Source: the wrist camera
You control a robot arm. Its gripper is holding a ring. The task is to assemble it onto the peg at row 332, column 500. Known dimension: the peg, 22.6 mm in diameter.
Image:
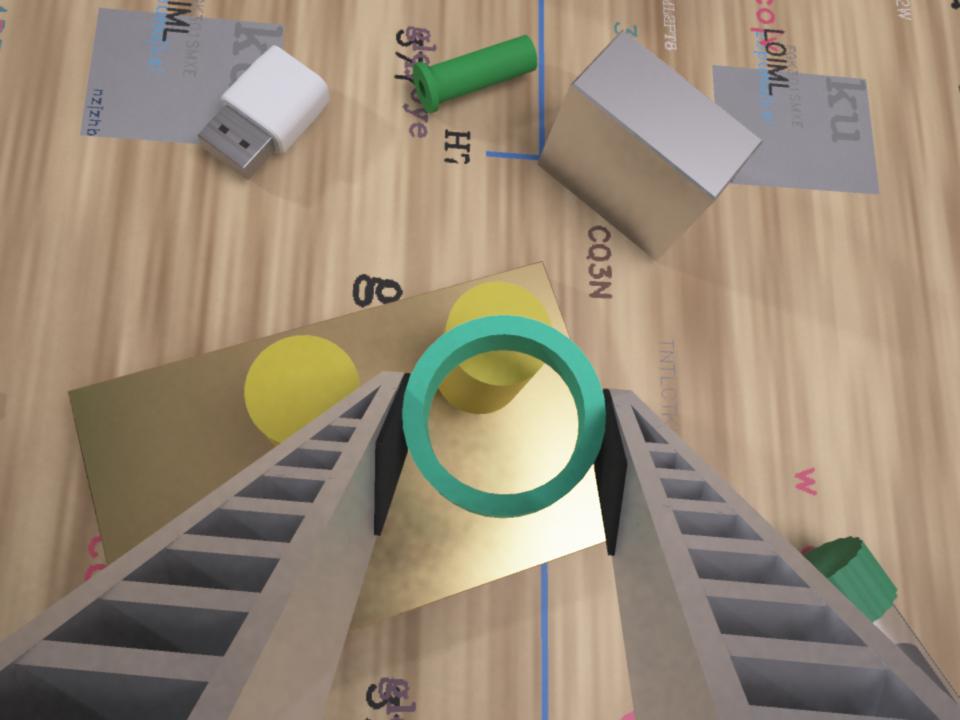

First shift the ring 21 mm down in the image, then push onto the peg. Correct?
Not yet. That move goes the wrong way. Tilt the ring's tail end 8 degrees right, pivoting on its leading end. Move the ring 21 mm up in the image. Then push it straight on.
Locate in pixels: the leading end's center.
(503, 422)
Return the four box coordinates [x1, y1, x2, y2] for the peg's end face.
[446, 282, 552, 385]
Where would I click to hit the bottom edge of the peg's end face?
(500, 385)
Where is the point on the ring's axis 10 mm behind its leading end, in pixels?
(503, 413)
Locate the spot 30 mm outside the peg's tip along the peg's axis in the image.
(526, 285)
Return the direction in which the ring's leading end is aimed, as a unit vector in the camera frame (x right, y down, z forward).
[0.02, 0.24, 0.97]
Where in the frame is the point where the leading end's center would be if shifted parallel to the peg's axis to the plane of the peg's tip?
(495, 430)
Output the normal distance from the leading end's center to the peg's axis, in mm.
21 mm
